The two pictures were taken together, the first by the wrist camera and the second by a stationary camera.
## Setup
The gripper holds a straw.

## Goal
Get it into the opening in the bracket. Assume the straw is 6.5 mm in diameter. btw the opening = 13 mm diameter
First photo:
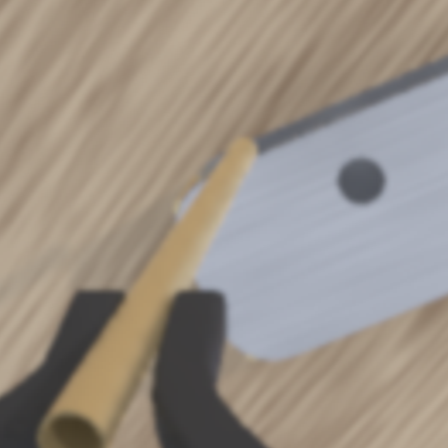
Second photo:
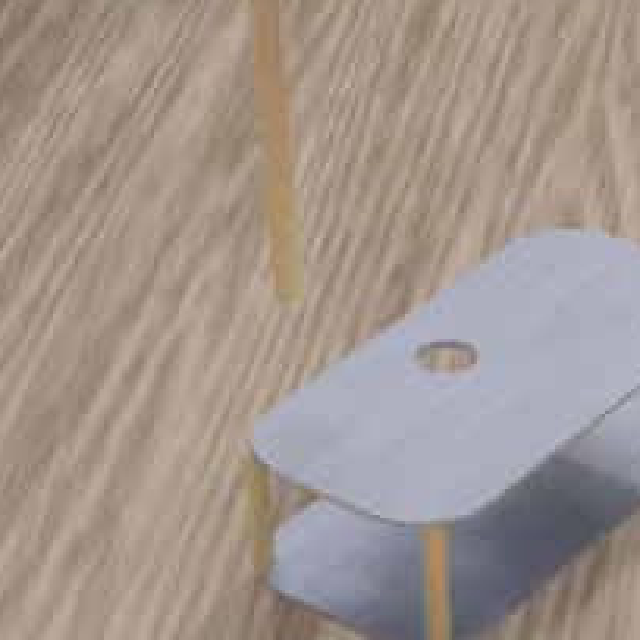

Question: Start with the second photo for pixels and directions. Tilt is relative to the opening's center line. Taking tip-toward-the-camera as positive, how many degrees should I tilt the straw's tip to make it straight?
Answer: -2.5 degrees
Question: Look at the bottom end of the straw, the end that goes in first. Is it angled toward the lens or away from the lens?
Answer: toward
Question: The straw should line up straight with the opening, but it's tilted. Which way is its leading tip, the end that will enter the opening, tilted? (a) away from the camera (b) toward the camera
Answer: b
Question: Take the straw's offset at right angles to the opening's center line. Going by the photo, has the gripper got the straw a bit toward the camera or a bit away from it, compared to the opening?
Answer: A bit toward the camera, 2.0 mm.
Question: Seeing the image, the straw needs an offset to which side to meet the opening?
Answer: The right
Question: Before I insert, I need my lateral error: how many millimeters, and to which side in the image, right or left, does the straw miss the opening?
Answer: 31.5 mm, left
